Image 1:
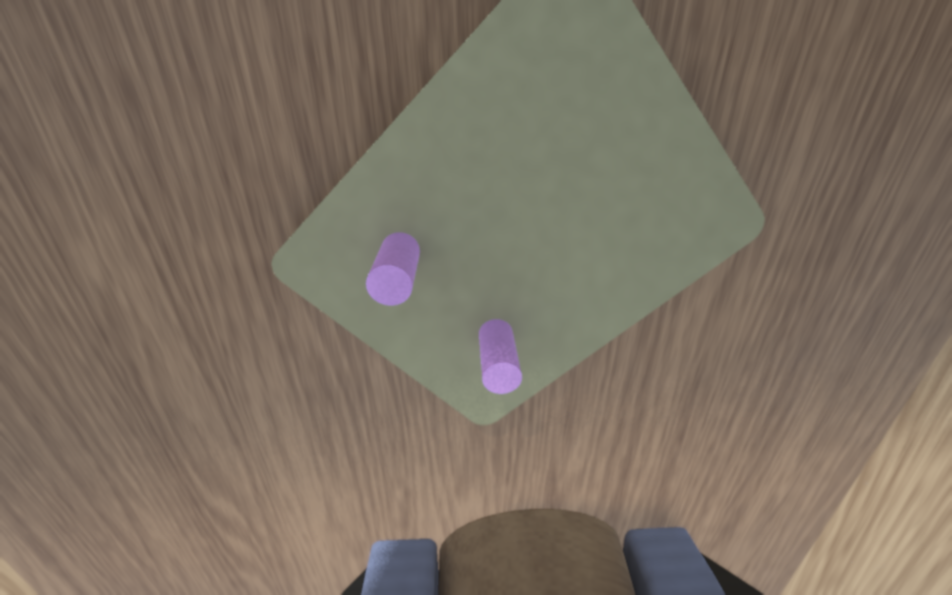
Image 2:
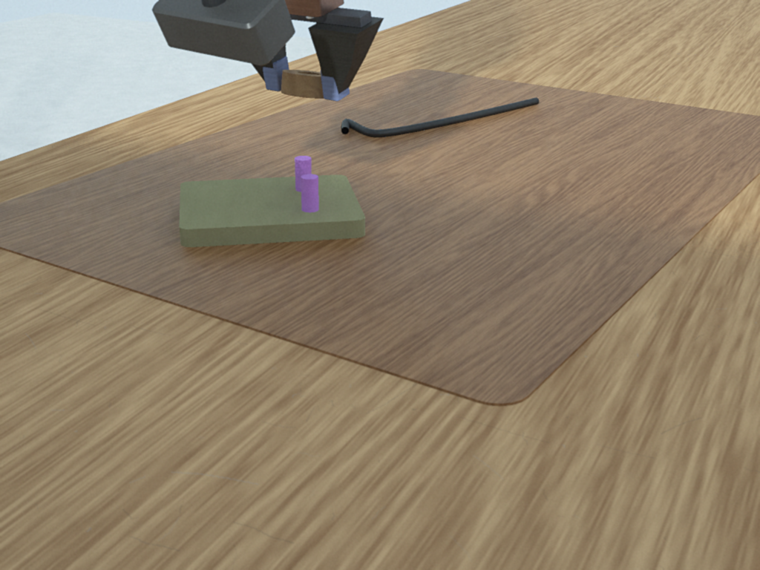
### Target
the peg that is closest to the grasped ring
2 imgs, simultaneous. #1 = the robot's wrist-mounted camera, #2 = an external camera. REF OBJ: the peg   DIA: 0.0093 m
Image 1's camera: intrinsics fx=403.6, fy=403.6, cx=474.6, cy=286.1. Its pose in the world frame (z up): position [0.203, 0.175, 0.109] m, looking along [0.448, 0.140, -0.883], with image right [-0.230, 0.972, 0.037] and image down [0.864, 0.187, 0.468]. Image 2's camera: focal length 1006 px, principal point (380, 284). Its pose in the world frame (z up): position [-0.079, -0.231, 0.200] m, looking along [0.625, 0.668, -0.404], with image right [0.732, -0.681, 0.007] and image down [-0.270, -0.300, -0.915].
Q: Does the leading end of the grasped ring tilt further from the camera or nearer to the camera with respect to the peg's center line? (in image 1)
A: nearer

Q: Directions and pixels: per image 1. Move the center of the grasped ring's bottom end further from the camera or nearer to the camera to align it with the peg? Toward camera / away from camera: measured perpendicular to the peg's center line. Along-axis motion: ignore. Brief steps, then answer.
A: Image 1: leading end at (528, 549), peg at (502, 378)
Image 2: leading end at (307, 94), peg at (302, 158)
Let g be the gap along the axis, d the offset away from image 1's camera, and s the offset to the right in image 1
s ≈ 0.3 mm
In image 1 it looks 28.3 mm out along the axis: 0.66 g + 0.75 d = 28.3
In image 2 it looks 34.8 mm out along the axis: 0.96 g + 0.25 d + 0.14 s = 34.8
Solving: g = 34.2 mm, d = 7.6 mm
So: nearer

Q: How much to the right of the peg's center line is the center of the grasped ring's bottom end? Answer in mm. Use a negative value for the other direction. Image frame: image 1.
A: 0.3

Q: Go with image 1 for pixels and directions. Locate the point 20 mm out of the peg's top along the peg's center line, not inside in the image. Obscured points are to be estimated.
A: (512, 448)

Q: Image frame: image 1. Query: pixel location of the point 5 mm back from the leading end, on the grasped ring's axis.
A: (532, 585)

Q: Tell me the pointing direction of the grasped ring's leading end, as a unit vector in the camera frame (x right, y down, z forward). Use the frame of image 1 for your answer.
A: [-0.03, -0.60, 0.80]

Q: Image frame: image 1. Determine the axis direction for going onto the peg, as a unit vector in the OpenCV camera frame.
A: [-0.04, -0.47, 0.88]

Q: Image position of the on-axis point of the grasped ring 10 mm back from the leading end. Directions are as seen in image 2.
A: (309, 76)

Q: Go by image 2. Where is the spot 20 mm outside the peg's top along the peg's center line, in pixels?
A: (302, 123)

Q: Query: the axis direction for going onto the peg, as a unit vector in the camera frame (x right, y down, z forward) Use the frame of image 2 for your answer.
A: [-0.01, 0.91, 0.40]

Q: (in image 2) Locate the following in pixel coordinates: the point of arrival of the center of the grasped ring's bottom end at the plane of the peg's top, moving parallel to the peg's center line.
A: (309, 154)

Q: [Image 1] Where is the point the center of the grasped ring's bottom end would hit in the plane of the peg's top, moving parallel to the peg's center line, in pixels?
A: (506, 402)

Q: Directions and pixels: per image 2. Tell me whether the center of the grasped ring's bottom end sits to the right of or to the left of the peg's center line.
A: right

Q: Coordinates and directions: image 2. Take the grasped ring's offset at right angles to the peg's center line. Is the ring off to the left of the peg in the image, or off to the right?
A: It's off to the right.
